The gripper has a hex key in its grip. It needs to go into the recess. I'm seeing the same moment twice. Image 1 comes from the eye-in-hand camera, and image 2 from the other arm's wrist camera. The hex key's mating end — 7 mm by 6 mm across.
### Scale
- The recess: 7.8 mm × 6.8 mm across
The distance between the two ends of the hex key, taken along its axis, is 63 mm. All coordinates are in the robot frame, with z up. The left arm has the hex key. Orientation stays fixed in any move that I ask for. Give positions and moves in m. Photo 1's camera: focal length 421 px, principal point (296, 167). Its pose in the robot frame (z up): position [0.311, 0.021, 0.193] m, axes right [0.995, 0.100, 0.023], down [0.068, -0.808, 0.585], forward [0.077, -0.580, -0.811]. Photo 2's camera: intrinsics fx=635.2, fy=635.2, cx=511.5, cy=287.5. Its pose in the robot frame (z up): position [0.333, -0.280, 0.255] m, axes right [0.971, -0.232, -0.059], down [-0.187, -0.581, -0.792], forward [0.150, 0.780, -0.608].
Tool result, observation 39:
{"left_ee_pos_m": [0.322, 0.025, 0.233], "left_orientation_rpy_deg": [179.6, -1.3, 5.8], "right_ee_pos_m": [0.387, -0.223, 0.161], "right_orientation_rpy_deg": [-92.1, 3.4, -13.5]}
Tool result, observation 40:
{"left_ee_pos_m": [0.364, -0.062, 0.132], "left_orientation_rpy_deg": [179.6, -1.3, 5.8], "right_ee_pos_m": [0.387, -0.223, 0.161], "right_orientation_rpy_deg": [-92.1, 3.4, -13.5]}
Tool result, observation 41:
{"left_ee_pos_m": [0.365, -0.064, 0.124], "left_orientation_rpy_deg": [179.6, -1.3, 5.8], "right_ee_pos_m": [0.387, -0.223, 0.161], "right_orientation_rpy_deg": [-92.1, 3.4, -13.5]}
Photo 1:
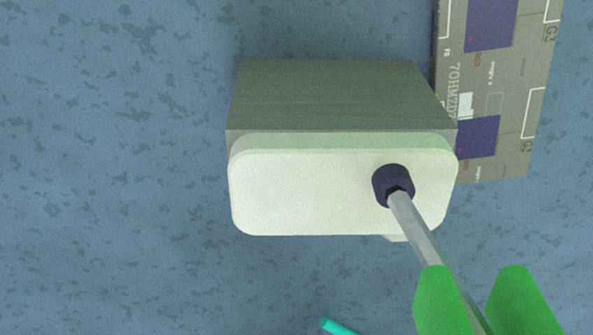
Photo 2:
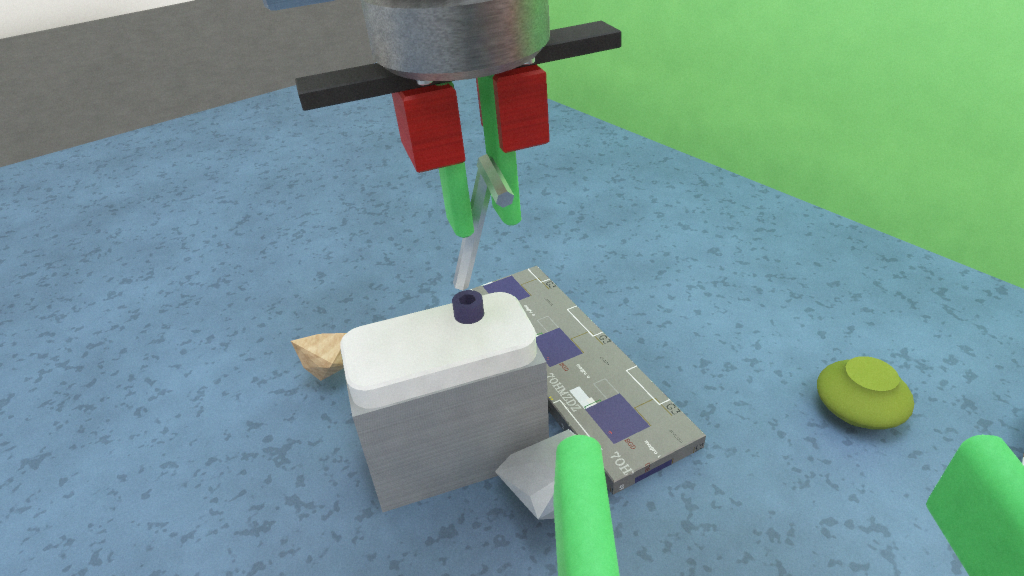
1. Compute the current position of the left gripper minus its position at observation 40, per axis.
[0.001, -0.002, -0.008]

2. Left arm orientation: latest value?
[179.6, -1.3, 5.8]

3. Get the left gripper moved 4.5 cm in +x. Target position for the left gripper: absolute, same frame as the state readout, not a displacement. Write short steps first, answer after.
Now at [0.365, -0.064, 0.124]
Move by [0.045, 0.000, 0.000]
x: 0.365 + 0.045 = 0.410
y: -0.064 + 0.000 = -0.064
z: 0.124 + 0.000 = 0.124
So: [0.410, -0.064, 0.124]

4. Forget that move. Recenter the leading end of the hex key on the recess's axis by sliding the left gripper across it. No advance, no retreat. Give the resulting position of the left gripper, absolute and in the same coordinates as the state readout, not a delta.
[0.367, -0.067, 0.124]
